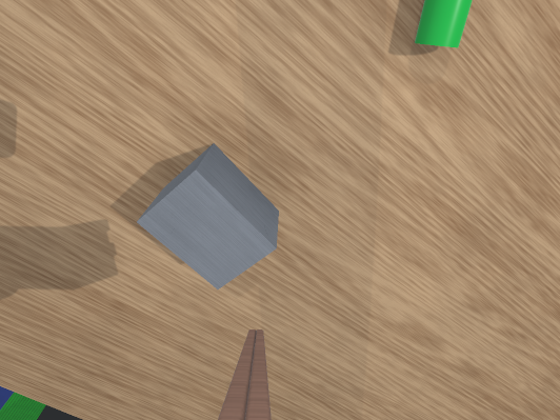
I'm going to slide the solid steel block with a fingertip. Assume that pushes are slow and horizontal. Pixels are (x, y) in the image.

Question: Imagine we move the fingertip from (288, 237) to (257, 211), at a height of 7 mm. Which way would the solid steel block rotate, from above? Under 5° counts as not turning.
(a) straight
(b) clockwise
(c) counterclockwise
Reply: c
